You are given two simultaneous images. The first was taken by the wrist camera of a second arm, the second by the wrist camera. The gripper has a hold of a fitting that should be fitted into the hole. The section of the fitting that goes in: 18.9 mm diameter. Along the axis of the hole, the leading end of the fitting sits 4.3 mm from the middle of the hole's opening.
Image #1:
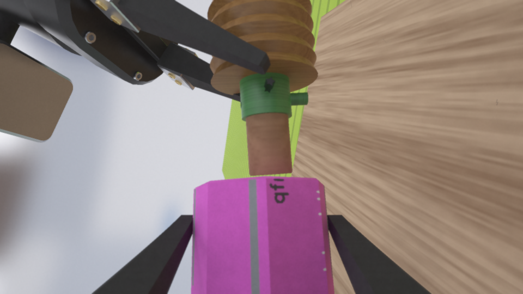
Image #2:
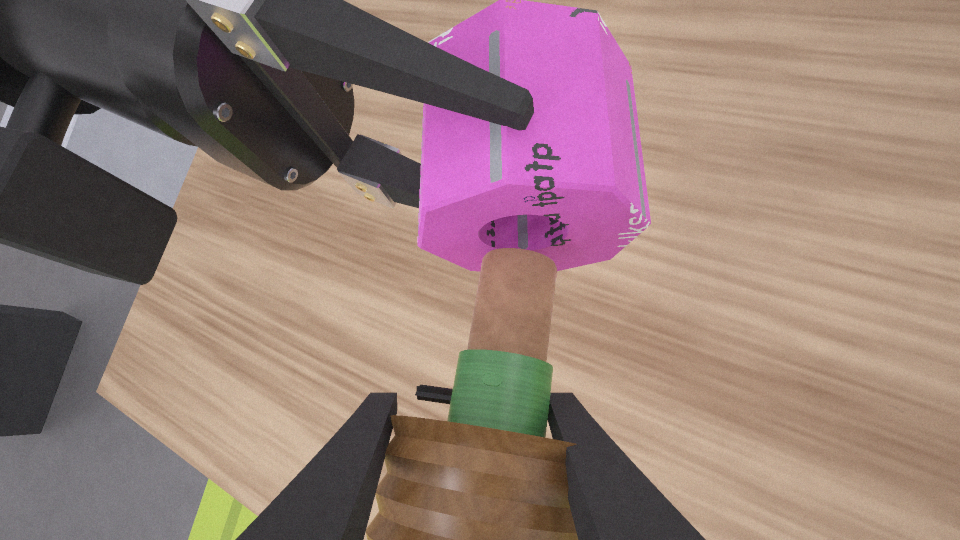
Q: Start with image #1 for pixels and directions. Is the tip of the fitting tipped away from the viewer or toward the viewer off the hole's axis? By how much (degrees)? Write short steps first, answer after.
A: Tip at (270, 174)
50 mm back along its center line: (263, 63)
If it were straight, that would be at (266, 71)
The difference has a component of 9.0 px toward the viewer
At about 1.14 px/mm, that's 9.0 / 1.14 = 7.9 mm
Its tail end leans asin(7.9 / 50) = 9° that way, so its tip points away from the viewer
=> 9° away
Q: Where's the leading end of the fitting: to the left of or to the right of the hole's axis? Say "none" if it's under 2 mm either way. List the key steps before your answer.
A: Tip at (270, 174), hole at (253, 185)
Gap along the axis ≈ 4.3 mm
Pushed straight in, it lands at (271, 184)
Its miss has a component of 17.9 px to the right
Scale that way ≈ 2.31 px/mm
Offset = 17.9 / 2.31 = 7.7 mm
=> Right
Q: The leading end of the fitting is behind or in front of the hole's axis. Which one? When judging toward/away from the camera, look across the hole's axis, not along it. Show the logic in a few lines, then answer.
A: Image #1: tip at (270, 174), hole at (253, 185)
Image #2: tip at (519, 262), hole at (523, 234)
Let g be the gap along the axis, d the offset away from image #1's camera, and s the offset to the right in image #1
s ≈ 7.8 mm
In image #1 it looks 4.5 mm out along the axis: 0.99 g - 0.12 d = 4.5
In image #2 it looks -1.0 mm across the axis (right is positive): 1.0 d + 0.06 s = -1.0
Solving: g = 4.4 mm, d = -1.5 mm
=> In front
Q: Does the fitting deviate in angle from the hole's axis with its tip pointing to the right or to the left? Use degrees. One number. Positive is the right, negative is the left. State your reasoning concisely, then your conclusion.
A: Tip at (270, 174)
50 mm back along its center line: (263, 63)
If it were straight, that would be at (266, 71)
The difference has a component of 3.4 px to the left
At about 2.15 px/mm, that's 3.4 / 2.15 = 1.6 mm
Its tail end leans asin(1.6 / 50) = 2° that way, so its tip points to the right
=> 2
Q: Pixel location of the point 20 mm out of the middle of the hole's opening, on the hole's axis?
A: (252, 141)
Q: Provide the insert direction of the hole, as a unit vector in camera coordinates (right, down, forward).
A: [0.04, 0.97, -0.25]
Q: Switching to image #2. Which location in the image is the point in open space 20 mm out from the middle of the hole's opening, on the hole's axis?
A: (525, 315)
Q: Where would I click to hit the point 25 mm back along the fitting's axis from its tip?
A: (505, 360)
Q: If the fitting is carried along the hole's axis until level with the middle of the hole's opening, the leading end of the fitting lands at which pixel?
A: (519, 246)
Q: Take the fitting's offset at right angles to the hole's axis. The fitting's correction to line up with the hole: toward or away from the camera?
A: Toward
